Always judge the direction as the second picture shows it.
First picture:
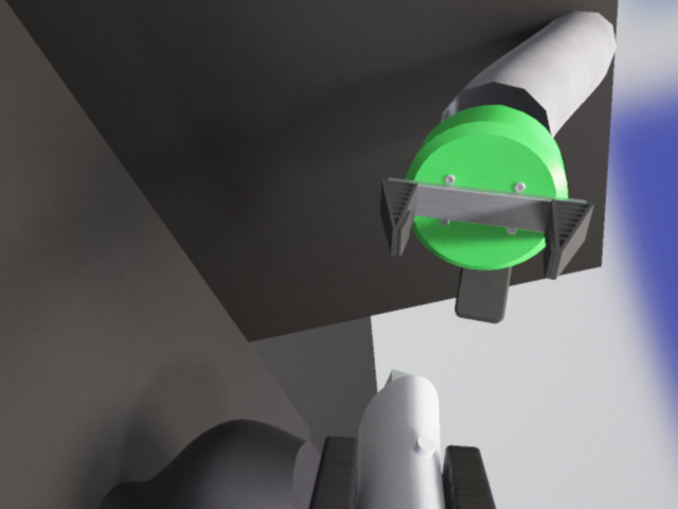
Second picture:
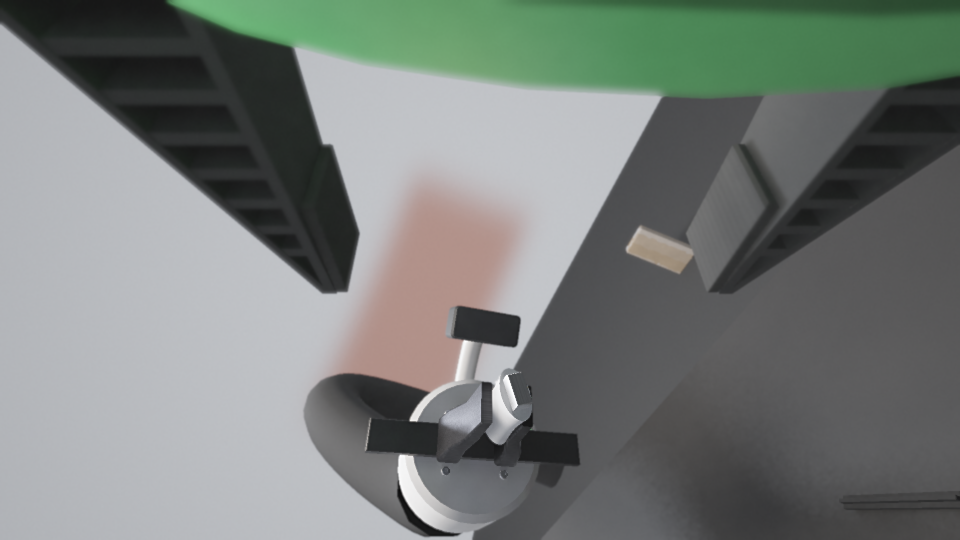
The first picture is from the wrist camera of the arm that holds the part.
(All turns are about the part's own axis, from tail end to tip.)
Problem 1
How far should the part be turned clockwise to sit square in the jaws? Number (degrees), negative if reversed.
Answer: 17
